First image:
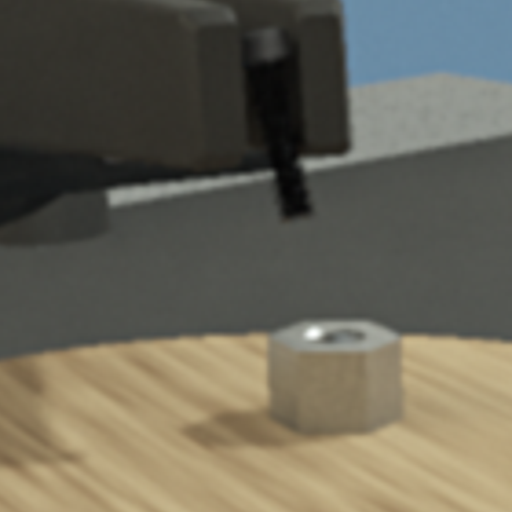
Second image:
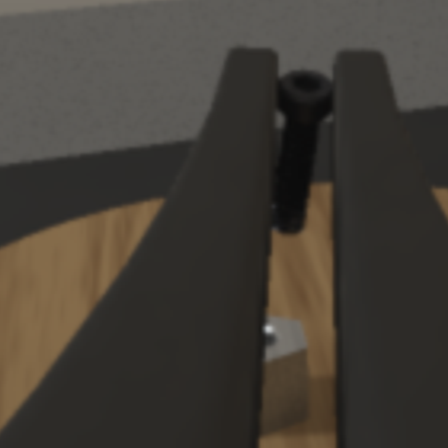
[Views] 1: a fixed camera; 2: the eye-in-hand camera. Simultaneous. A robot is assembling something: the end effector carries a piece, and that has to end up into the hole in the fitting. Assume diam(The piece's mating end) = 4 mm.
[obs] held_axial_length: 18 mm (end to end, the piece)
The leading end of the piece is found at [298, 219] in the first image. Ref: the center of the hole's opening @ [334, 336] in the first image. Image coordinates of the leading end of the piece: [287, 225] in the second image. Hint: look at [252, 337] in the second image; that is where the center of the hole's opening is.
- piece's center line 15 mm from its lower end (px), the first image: [264, 68]
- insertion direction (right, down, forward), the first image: [0.02, 0.99, 0.16]
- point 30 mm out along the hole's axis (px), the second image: [247, 71]
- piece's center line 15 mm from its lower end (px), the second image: [303, 110]
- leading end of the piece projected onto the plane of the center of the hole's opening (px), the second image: [289, 331]
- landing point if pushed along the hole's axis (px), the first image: [299, 343]

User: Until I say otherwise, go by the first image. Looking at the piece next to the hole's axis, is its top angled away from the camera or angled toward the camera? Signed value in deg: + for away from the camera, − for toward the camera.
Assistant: 14

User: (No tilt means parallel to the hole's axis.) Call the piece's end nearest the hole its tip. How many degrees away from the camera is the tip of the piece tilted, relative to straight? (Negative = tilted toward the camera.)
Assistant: -14°

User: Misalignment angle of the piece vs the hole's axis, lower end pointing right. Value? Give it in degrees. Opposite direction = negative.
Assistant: 12

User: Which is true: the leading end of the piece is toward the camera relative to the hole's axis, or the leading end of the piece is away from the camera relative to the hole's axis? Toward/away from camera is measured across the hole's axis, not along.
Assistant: toward

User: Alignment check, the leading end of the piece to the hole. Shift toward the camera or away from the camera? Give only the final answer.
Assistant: away

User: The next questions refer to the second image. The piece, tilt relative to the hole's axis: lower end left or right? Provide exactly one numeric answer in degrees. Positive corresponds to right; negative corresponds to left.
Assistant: -7

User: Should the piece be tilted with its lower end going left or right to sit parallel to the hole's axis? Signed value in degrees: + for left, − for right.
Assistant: -7
